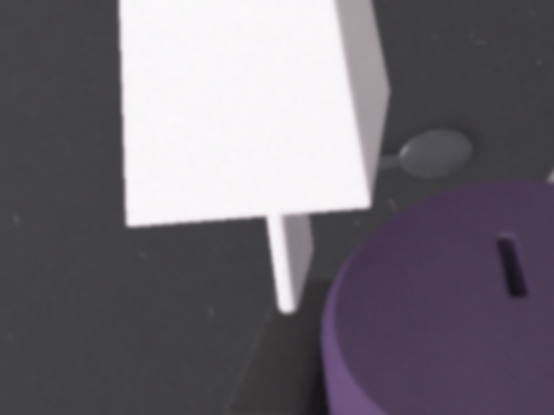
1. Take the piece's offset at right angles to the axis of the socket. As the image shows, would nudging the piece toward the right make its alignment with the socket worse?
No
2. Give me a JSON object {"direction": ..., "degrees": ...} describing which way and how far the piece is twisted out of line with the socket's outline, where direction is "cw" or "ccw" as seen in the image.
{"direction": "cw", "degrees": 4.0}
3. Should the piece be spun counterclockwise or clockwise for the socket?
Counterclockwise
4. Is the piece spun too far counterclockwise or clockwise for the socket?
Clockwise
